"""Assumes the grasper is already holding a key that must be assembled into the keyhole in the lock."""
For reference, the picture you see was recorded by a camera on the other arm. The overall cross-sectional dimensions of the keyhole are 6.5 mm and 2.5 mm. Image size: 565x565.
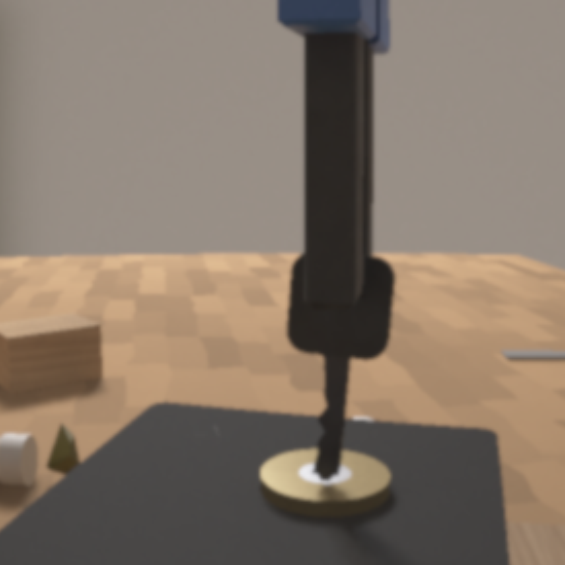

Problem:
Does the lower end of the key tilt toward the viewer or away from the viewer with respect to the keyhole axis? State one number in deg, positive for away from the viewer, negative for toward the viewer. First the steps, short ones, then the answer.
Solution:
Lower end at (325, 479)
30 mm back along its center line: (336, 349)
If it were straight, that would be at (329, 351)
The difference has a component of 1.9 px away from the viewer
At about 1.16 px/mm, that's 1.9 / 1.16 = 1.6 mm
Its rear end leans asin(1.6 / 30) = 3° that way, so its lower end points toward the viewer
Answer: -3

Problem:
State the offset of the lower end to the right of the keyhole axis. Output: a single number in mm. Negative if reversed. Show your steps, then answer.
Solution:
Lower end at (325, 479), keyhole at (325, 472)
Gap along the axis ≈ 1.2 mm
Pushed straight in, it lands at (325, 483)
Its miss has a component of 0.4 px to the right
Scale that way ≈ 4.34 px/mm
Offset = 0.4 / 4.34 = 0.1 mm
Answer: 0.1

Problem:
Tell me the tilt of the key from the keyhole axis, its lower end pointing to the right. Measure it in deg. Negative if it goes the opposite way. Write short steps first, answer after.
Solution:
Lower end at (325, 479)
30 mm back along its center line: (336, 349)
If it were straight, that would be at (329, 351)
The difference has a component of 7.5 px to the right
At about 4.63 px/mm, that's 7.5 / 4.63 = 1.6 mm
Its rear end leans asin(1.6 / 30) = 3° that way, so its lower end points to the left
Answer: -3

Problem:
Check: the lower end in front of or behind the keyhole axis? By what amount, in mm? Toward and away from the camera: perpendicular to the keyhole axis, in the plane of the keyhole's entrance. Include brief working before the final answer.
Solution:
Lower end at (325, 479), keyhole at (325, 472)
Gap along the axis ≈ 1.2 mm
Pushed straight in, it lands at (325, 483)
Its miss has a component of 10.8 px toward the viewer
Scale that way ≈ 1.74 px/mm
Offset = 10.8 / 1.74 = 6.2 mm
Answer: in front, 6.2 mm

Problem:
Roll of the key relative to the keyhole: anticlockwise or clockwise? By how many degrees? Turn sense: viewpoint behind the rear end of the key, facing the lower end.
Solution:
Hard to tell from this view: somewhere between 5 degrees clockwise and 31 degrees anticlockwise. I'd look again from closer, or from another side.
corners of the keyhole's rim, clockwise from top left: (312, 469), (339, 472), (338, 476), (310, 473)
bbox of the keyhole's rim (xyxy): [310, 469, 339, 476]
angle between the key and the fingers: 6 degrees
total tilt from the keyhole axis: 4 degrees
